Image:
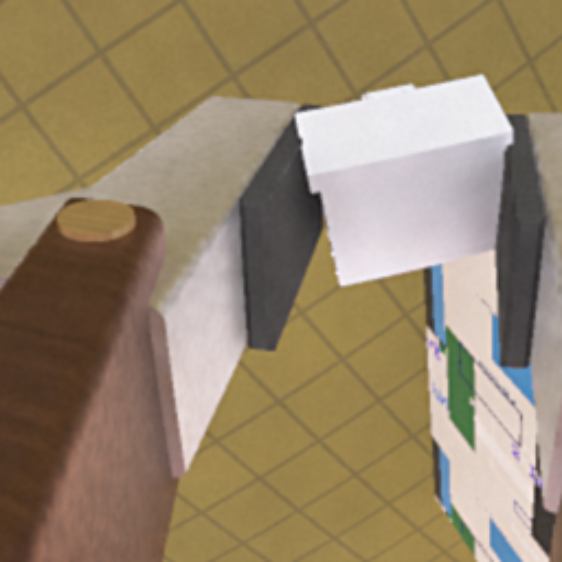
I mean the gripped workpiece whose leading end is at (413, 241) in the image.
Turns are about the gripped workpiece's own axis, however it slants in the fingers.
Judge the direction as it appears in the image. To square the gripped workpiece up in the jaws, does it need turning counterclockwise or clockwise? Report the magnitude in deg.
Clockwise, 18 degrees
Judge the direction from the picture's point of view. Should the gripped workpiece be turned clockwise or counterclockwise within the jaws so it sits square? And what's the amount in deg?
Clockwise, 18 degrees
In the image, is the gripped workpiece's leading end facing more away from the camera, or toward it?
Away
